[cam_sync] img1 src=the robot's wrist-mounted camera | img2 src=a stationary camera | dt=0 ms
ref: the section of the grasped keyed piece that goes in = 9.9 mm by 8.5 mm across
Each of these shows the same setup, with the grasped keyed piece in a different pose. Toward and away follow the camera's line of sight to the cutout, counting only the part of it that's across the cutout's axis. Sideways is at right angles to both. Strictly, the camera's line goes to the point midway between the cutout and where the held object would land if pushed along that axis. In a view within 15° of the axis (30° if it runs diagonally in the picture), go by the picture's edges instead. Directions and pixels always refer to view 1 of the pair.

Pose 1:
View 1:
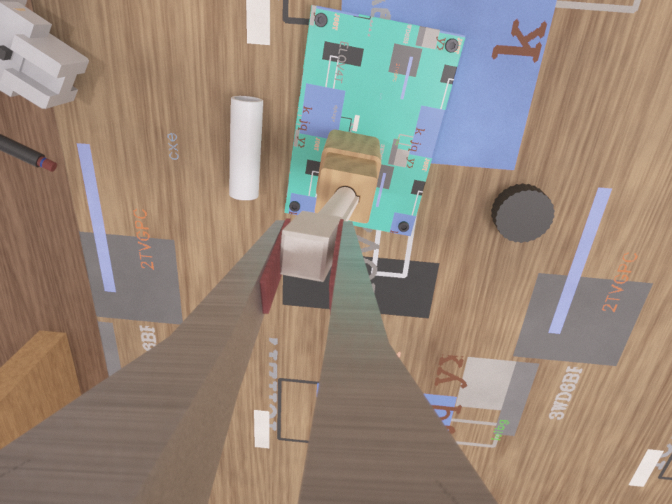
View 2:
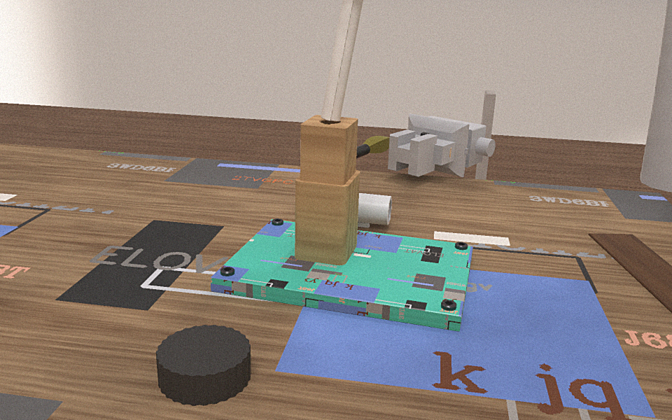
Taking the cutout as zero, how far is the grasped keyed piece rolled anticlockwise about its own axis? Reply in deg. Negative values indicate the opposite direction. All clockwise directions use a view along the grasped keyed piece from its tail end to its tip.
+4
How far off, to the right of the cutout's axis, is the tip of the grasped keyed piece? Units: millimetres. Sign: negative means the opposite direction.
0
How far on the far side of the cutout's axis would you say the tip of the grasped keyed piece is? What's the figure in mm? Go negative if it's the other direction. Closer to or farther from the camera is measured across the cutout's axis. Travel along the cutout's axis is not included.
0
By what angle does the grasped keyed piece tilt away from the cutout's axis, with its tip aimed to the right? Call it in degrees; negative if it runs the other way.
+6

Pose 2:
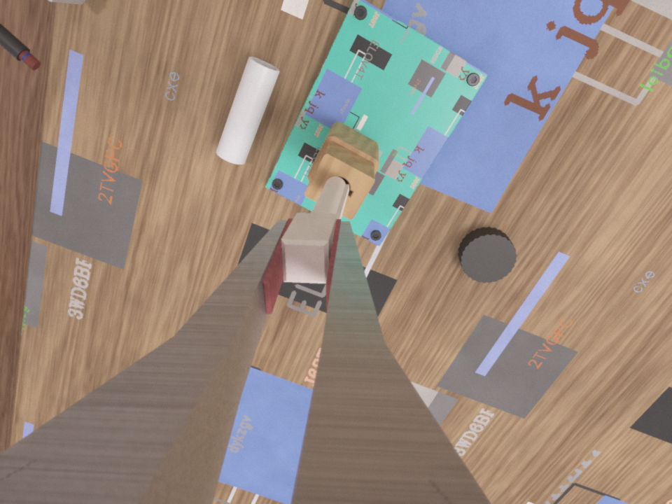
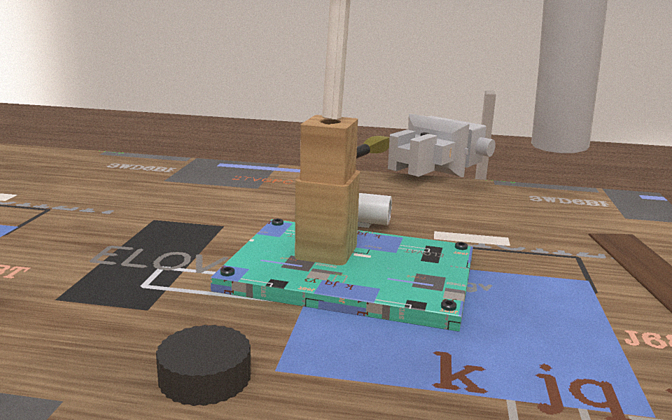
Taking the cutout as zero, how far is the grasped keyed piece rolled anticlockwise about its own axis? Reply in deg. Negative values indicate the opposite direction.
+28
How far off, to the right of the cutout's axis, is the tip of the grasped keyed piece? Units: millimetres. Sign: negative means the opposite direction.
-2
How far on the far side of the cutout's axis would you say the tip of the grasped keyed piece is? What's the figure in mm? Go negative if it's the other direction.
-1
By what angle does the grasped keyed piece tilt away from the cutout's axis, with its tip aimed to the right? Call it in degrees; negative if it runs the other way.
+2

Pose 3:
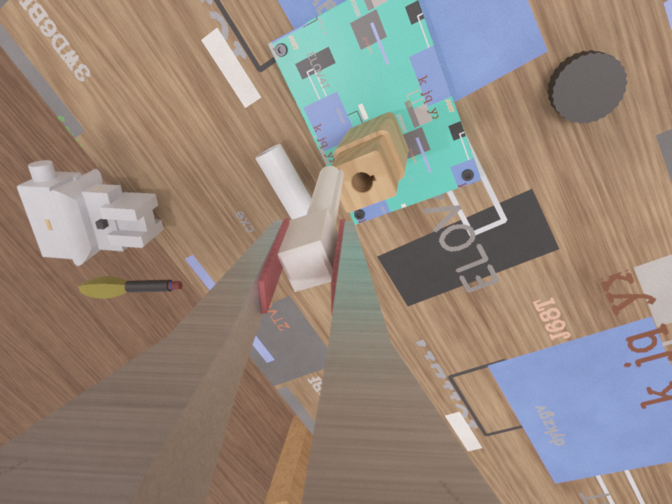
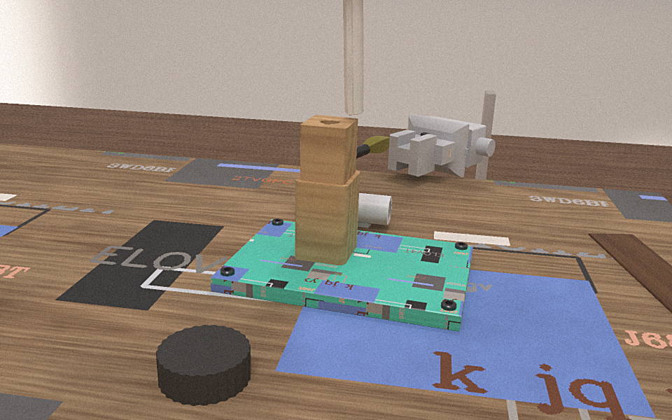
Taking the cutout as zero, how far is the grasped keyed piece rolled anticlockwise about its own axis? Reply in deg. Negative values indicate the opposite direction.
-5
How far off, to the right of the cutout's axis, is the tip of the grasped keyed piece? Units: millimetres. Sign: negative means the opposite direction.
-13
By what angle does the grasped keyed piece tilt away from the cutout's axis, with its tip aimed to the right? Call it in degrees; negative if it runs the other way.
-5

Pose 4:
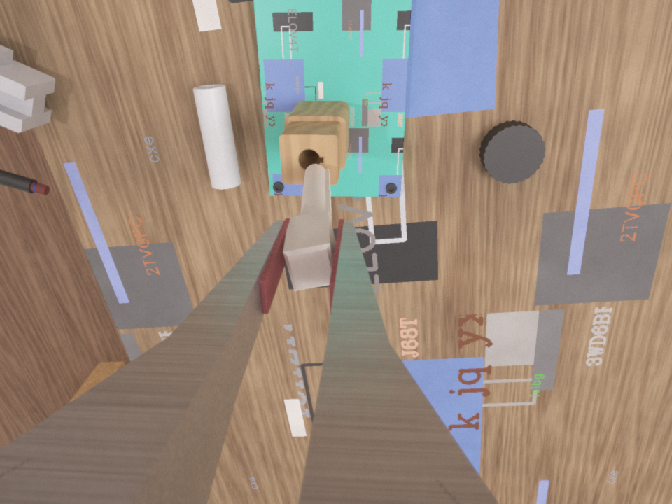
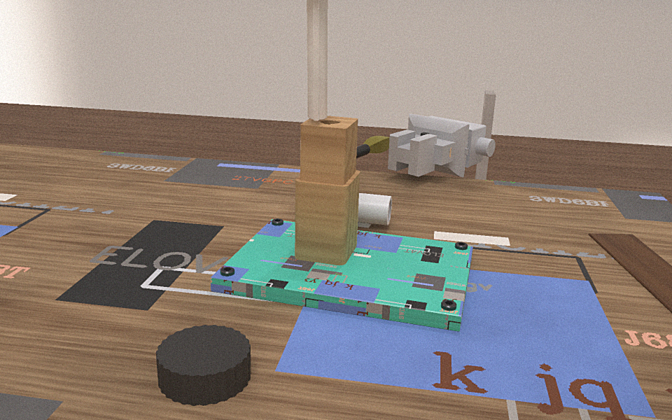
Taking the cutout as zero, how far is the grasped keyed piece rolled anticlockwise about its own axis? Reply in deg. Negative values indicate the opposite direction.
+10
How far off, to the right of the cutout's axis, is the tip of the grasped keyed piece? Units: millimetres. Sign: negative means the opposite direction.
+4
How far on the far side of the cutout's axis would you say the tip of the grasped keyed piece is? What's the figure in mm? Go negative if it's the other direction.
+4
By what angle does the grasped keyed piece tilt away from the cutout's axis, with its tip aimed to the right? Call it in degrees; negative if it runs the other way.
-5

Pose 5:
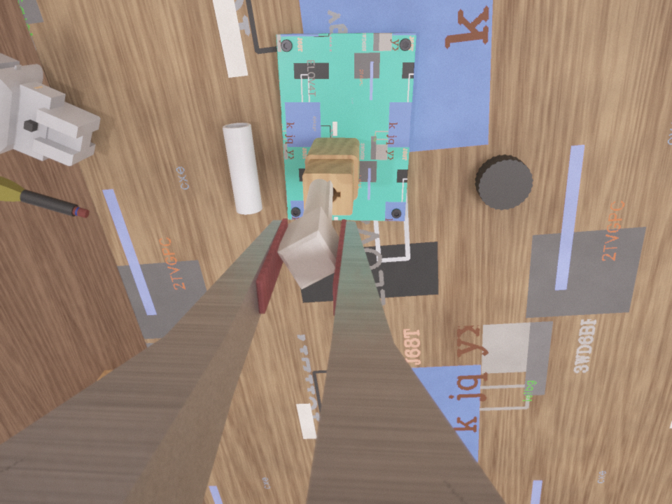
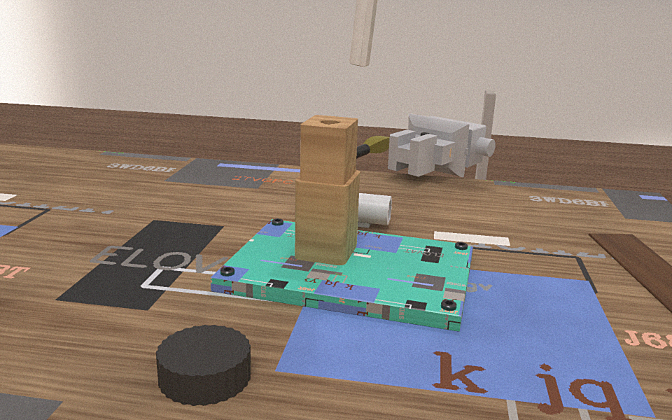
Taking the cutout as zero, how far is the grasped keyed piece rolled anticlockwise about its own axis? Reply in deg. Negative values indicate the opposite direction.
+29
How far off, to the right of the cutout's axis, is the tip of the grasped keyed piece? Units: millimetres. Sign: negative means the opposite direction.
-4
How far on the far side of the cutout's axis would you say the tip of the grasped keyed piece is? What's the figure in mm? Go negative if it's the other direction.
-11
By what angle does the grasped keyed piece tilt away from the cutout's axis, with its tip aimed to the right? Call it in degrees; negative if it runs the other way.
-2

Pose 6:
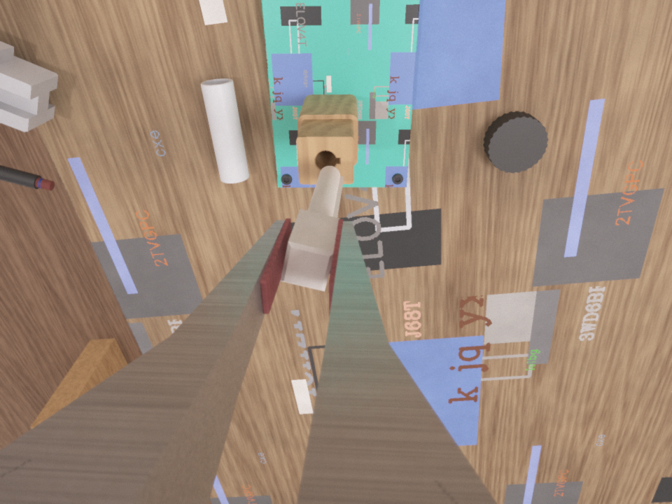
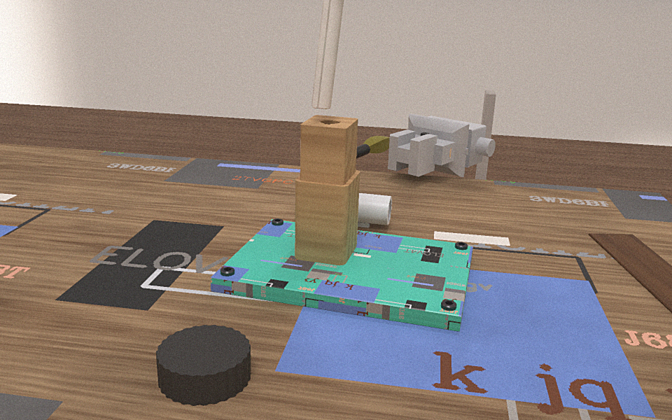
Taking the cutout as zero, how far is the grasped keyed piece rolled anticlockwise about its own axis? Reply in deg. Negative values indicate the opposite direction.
-14
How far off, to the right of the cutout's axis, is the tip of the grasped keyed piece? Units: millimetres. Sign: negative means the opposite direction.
+2
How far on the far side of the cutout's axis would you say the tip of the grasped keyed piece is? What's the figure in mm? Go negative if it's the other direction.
+4
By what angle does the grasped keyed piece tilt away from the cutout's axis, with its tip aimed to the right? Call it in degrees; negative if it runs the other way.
+3
